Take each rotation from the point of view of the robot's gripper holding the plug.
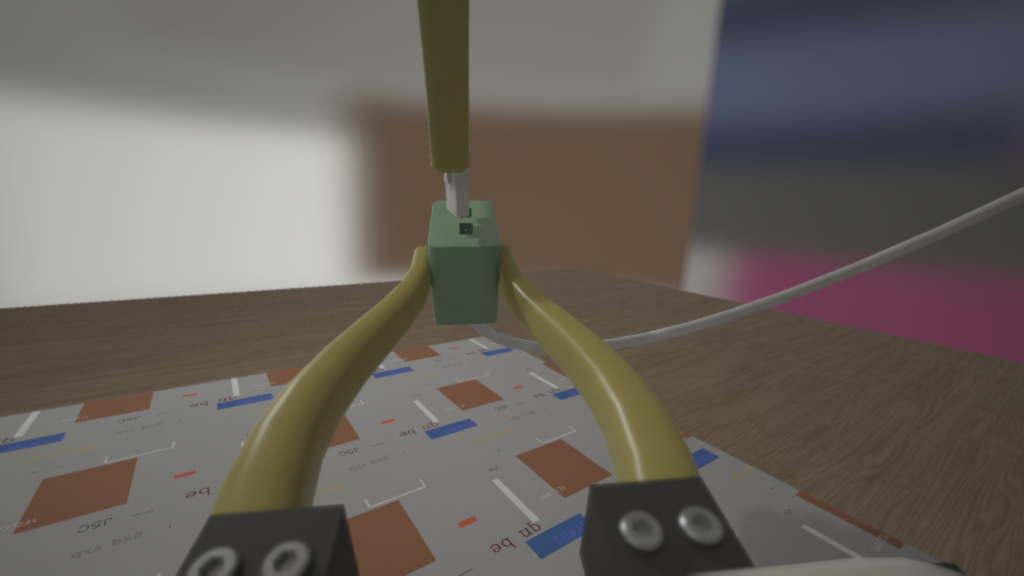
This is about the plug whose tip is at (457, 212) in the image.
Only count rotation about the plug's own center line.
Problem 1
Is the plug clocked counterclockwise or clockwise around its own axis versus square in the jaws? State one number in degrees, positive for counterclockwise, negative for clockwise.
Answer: 23

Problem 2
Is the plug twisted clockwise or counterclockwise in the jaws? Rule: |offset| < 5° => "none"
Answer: Counterclockwise
